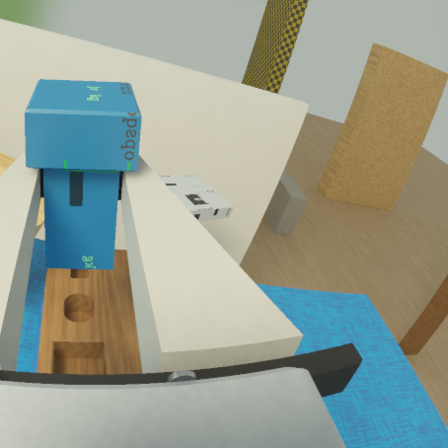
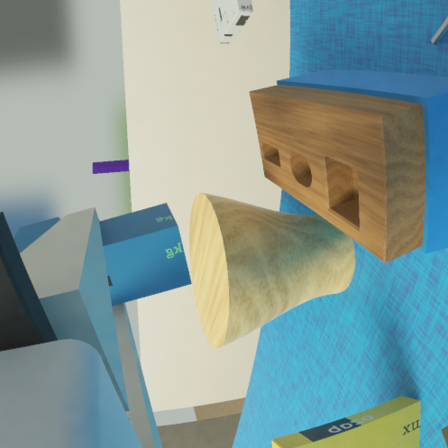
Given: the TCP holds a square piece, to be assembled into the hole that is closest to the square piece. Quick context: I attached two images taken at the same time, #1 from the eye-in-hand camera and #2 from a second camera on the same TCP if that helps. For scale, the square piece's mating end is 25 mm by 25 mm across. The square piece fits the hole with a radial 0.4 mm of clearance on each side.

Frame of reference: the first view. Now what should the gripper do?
It's lined up and straight, so slide it straight in.
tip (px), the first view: (79, 248)
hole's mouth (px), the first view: (78, 359)
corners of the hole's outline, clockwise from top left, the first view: (54, 339), (103, 340), (106, 379), (51, 378)
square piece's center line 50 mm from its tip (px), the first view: (82, 134)
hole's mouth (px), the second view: (340, 191)
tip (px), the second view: (178, 241)
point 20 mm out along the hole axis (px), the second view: (301, 204)
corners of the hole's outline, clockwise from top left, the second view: (322, 156), (355, 170), (358, 229), (327, 208)
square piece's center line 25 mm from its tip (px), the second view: (117, 258)
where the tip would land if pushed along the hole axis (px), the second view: (340, 190)
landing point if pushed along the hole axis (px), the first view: (79, 359)
